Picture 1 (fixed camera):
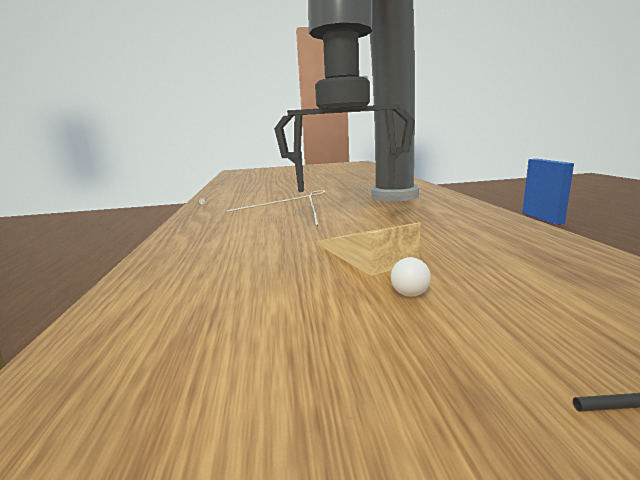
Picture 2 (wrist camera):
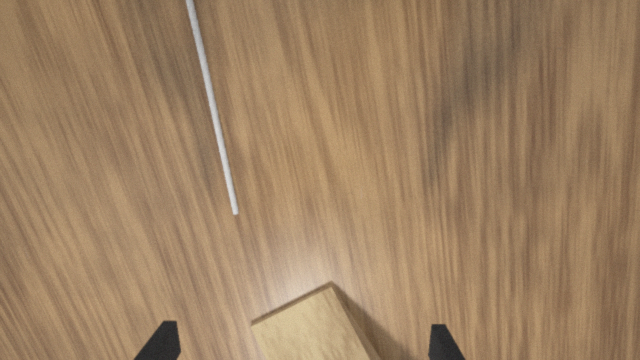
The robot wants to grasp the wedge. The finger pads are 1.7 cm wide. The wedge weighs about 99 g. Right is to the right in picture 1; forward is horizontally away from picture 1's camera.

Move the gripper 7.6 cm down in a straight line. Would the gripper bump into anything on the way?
Yes.
